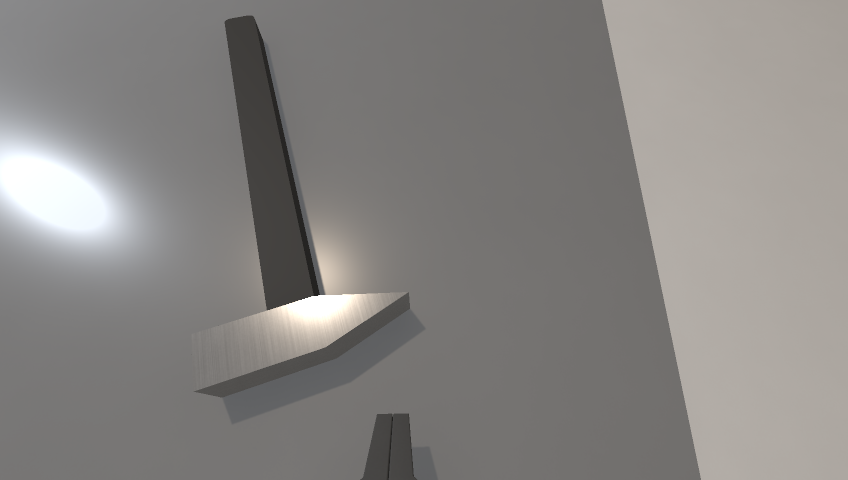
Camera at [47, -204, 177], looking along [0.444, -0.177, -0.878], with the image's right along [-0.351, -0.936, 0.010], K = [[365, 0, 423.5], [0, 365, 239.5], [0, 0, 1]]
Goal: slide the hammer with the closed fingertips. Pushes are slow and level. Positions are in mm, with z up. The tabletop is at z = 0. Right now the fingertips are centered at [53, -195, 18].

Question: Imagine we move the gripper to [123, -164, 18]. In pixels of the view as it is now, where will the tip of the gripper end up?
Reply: [281, 294]

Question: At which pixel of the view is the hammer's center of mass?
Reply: [287, 301]

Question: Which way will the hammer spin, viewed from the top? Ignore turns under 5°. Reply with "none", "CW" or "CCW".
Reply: none

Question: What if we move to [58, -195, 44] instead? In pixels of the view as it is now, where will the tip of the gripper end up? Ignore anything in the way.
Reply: [384, 413]

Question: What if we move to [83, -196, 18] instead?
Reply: [373, 354]

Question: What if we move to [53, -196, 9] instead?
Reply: [396, 428]

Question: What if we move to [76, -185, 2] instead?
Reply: [357, 385]
